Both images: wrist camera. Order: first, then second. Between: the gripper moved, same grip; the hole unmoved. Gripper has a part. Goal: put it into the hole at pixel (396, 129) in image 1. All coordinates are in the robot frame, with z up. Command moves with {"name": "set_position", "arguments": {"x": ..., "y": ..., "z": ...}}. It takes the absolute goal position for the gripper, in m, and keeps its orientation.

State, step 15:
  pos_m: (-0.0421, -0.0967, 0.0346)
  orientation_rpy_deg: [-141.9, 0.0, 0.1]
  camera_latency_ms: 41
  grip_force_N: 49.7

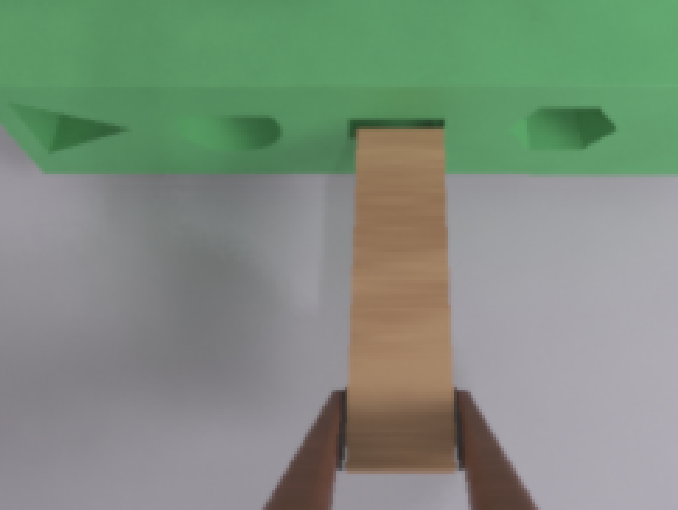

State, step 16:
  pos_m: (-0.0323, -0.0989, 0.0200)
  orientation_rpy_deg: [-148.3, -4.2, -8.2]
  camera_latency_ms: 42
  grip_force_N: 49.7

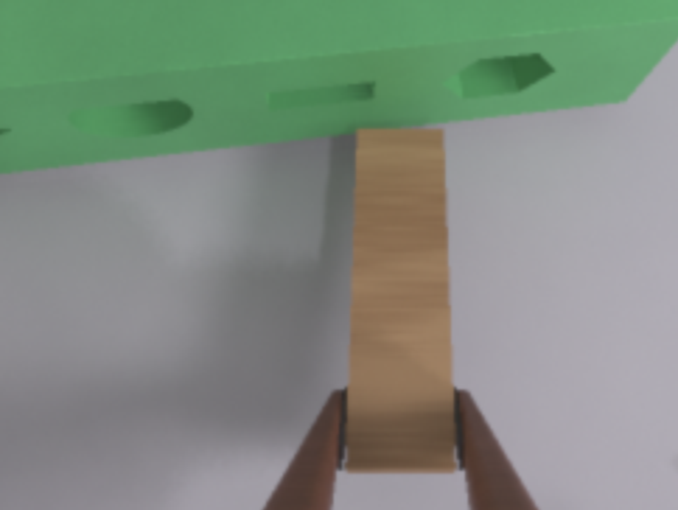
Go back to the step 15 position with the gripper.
{"name": "set_position", "arguments": {"x": -0.0421, "y": -0.0967, "z": 0.0346}}
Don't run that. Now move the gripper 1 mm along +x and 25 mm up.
{"name": "set_position", "arguments": {"x": -0.0313, "y": -0.0989, "z": 0.0450}}
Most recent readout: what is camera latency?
42 ms
